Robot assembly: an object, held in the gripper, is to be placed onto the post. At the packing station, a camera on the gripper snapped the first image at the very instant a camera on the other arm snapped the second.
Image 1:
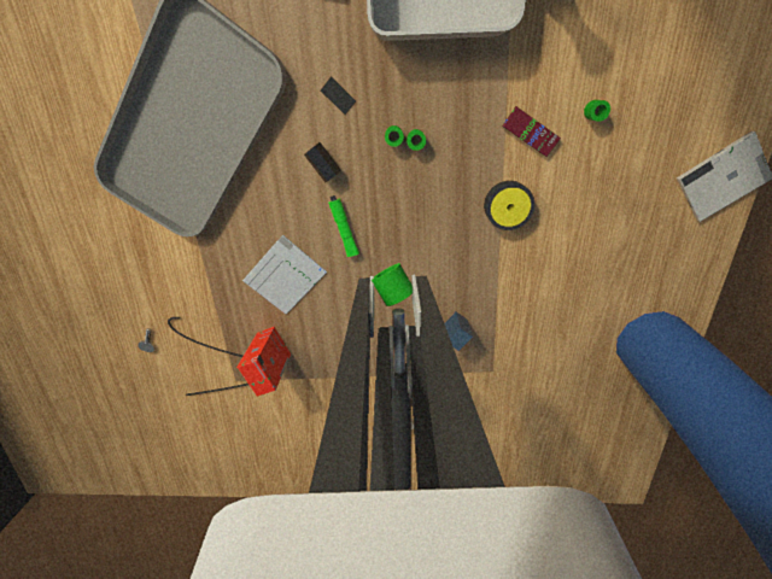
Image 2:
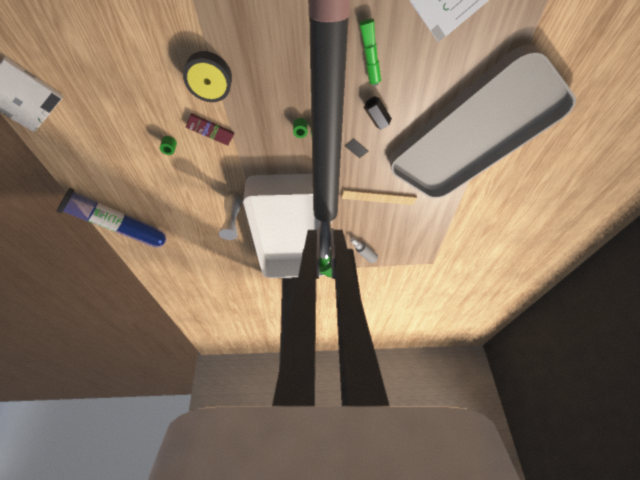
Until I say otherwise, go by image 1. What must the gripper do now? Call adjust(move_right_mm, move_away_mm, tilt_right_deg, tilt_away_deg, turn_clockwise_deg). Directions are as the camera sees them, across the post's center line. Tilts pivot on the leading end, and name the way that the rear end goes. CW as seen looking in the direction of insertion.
adjust(-1.2, -1.3, 29, -16, 0)

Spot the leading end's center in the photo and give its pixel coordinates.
[400, 297]

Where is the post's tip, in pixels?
[398, 311]

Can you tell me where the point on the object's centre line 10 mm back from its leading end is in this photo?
[390, 280]

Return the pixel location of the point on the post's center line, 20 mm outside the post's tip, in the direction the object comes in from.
[397, 276]

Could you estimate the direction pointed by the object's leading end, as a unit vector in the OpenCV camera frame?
[0.50, 0.84, 0.19]

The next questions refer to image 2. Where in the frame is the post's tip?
[324, 254]

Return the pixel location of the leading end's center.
[322, 259]

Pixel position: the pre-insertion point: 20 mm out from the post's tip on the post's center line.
[324, 272]

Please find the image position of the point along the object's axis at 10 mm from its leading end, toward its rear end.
[329, 264]

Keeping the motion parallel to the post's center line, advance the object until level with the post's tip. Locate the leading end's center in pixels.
[322, 252]

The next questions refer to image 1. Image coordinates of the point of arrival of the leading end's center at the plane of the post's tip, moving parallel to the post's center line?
[400, 310]
